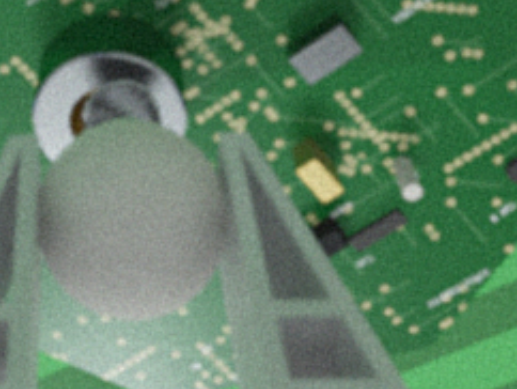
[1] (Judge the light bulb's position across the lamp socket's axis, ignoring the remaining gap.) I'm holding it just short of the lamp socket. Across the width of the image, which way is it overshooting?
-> To the right.
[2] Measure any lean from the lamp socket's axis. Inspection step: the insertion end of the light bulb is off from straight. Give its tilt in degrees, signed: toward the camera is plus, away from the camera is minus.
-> -4°
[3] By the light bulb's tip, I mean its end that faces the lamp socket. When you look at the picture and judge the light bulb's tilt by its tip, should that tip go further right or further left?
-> The tip should go further right.
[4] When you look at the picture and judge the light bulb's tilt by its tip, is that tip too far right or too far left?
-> The tip is too far left.
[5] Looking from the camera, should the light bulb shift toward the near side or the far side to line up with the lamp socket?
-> Far side
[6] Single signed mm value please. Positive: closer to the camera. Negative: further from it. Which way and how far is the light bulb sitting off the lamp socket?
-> 4.5
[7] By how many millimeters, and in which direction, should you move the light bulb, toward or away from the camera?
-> 4.5 mm away from the camera
